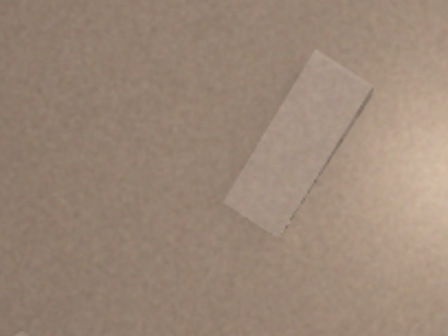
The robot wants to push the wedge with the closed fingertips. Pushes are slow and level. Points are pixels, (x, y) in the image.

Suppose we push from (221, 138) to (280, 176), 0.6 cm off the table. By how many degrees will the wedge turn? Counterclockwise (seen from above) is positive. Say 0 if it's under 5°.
27
